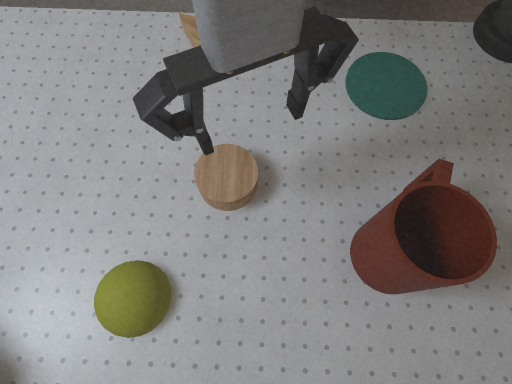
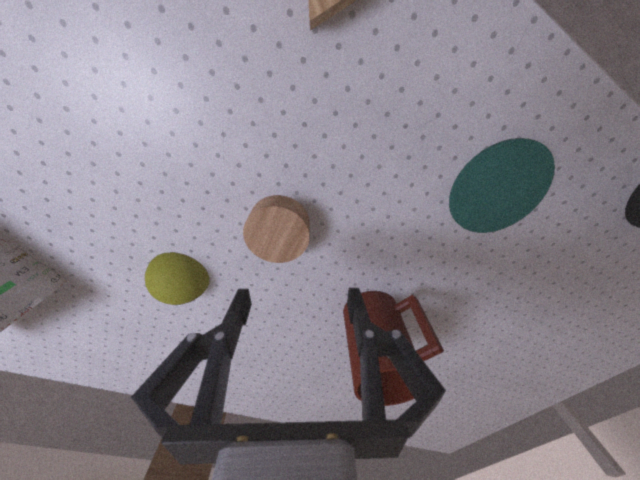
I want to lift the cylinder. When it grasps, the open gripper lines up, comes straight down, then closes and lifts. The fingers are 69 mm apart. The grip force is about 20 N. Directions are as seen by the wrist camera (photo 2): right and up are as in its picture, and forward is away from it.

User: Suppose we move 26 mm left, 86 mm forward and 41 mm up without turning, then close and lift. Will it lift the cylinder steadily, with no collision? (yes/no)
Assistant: yes
